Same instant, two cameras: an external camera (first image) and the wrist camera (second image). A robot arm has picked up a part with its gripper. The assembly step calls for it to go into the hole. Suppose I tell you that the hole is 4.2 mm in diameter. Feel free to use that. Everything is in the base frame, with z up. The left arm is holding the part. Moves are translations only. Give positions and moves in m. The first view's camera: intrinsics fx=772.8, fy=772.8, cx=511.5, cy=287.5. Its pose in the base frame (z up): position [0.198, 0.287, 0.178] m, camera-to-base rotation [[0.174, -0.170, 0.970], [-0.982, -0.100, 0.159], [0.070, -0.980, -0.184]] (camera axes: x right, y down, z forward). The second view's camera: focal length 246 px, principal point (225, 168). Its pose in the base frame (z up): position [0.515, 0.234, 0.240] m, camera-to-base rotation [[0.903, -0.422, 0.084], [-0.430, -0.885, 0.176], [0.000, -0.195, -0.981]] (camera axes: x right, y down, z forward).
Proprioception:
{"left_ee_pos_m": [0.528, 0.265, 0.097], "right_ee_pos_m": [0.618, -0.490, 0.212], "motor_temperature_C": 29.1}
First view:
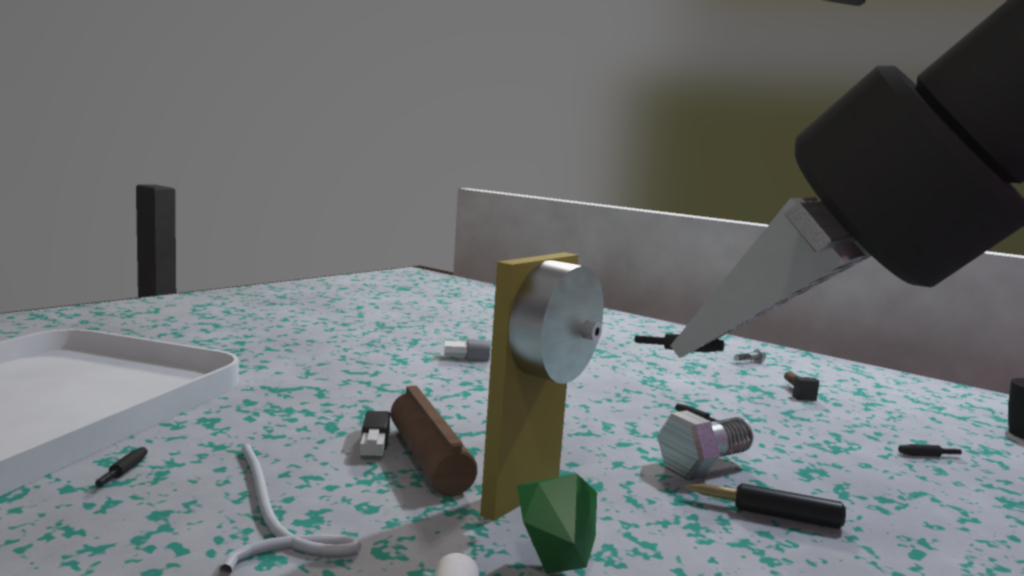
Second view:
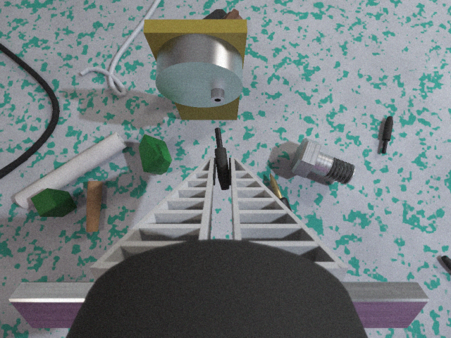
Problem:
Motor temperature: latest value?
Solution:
29.1 C

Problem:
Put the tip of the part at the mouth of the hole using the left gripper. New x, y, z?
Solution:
[0.536, 0.282, 0.096]
